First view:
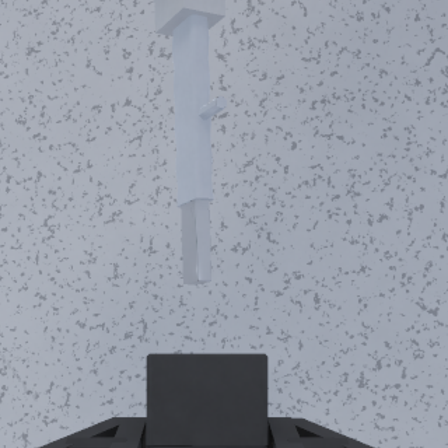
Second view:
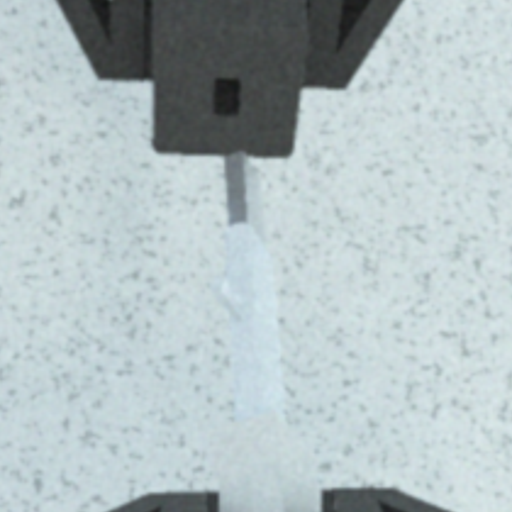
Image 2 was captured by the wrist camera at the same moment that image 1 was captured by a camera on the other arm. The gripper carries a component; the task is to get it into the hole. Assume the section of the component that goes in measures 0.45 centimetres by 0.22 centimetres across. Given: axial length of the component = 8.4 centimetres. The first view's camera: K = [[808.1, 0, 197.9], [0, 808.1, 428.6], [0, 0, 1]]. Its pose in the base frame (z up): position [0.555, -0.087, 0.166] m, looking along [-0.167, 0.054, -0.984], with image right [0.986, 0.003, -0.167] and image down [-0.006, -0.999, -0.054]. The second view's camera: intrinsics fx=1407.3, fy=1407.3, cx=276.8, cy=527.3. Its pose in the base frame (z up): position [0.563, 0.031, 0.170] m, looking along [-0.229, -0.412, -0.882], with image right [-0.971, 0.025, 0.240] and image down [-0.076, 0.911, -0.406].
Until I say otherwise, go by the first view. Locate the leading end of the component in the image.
[197, 282]

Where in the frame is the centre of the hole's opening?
[207, 356]

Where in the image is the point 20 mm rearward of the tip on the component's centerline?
[192, 134]

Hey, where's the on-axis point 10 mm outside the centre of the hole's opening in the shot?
[207, 283]

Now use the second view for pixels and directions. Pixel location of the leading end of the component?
[242, 167]

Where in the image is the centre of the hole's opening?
[226, 97]

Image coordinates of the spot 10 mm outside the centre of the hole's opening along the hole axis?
[228, 167]

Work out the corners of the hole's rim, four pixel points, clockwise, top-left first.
[214, 77], [241, 78], [238, 116], [212, 115]

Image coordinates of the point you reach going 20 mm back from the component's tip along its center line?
[253, 320]

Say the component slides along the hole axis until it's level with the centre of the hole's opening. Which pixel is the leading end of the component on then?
[240, 97]

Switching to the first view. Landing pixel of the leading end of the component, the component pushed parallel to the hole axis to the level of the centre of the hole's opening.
[197, 356]

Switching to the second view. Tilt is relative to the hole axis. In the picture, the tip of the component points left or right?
left

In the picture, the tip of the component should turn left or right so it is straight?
right

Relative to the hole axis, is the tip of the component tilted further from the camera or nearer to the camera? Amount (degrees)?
1 deg further

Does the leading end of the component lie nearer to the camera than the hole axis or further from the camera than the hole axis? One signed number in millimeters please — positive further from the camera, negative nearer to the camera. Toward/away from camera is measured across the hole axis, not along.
0.1

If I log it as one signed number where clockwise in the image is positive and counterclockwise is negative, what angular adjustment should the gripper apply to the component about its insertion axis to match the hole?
28°
